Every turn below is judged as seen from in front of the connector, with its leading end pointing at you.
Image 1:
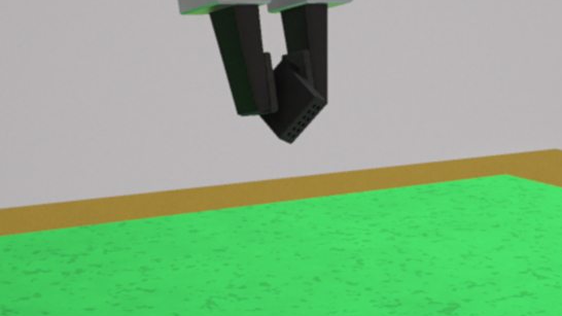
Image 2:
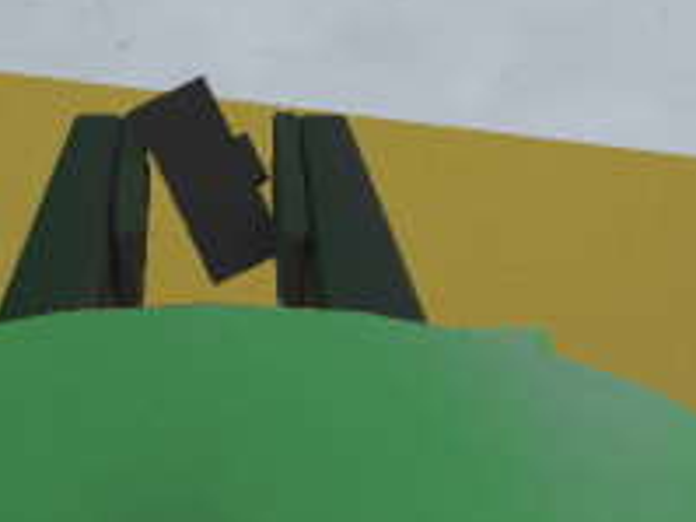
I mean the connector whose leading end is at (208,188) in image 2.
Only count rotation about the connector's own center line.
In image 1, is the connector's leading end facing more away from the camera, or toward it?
toward

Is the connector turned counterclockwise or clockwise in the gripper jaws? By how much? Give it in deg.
clockwise, 26 deg
